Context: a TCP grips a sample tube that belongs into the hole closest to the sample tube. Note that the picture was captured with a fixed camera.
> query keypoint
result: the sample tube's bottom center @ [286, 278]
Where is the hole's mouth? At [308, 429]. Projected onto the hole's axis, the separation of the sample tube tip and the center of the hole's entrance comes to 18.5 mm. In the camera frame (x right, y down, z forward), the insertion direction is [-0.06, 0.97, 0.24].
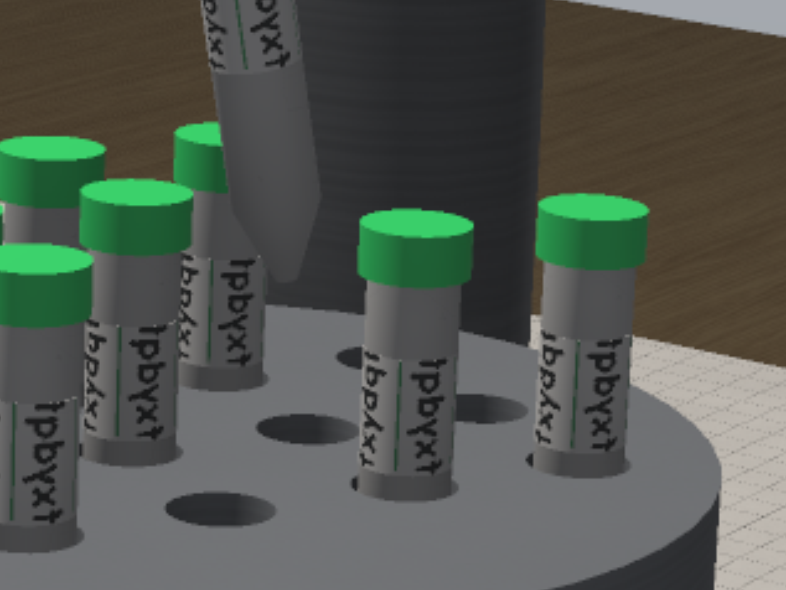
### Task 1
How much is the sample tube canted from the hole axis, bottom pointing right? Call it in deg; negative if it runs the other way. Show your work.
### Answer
Bottom at [286, 278]
30 mm back along its center line: [253, 42]
If it were straight, that would be at [296, 35]
The difference has a component of 41.9 px left
At about 8.44 px/mm, that's 41.9 / 8.44 = 5.0 mm
Its back end leans asin(5.0 / 30) = 10° that way, so its bottom points right
Final answer: +10
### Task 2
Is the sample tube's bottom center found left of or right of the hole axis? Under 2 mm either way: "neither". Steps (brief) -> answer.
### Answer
Bottom at [286, 278], hole at [308, 429]
Gap along the axis ≈ 18.5 mm
Pushed straight in, it lands at [280, 425]
Its miss has a component of 27.5 px left
Scale that way ≈ 8.22 px/mm
Offset = 27.5 / 8.22 = 3.3 mm
Final answer: left
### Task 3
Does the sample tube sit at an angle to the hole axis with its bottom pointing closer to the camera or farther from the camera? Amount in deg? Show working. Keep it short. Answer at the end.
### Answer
If it were straight, the sample tube would be seen about 75° from end-on
It's seen about 71° from end-on
Its back end leans 75 - 71 = 4° closer to the camera, so its bottom points farther from the camera
Final answer: 4° farther
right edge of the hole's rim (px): [360, 431]
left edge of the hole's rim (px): [255, 427]
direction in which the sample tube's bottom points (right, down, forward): [0.10, 0.94, 0.33]
